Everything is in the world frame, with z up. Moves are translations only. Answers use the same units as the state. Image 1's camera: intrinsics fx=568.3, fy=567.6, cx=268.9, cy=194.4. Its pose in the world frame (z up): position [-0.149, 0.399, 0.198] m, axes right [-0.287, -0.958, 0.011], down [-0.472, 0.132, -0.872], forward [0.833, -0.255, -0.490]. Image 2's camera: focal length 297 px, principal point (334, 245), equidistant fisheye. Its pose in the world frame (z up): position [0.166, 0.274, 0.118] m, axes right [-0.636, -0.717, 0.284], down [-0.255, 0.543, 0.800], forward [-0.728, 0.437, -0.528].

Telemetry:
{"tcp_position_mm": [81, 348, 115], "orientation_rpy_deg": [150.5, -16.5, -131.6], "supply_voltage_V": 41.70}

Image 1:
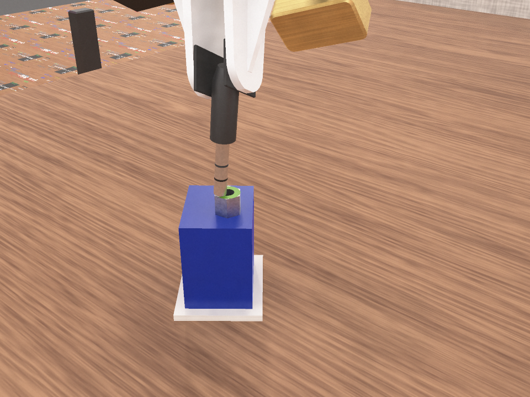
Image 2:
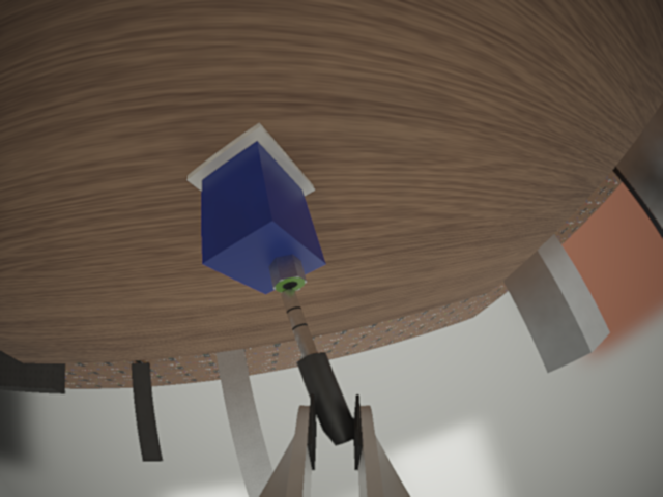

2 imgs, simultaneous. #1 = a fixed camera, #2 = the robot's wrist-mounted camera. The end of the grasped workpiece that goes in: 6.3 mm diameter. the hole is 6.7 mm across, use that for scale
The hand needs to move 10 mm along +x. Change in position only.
[10, 0, 0]
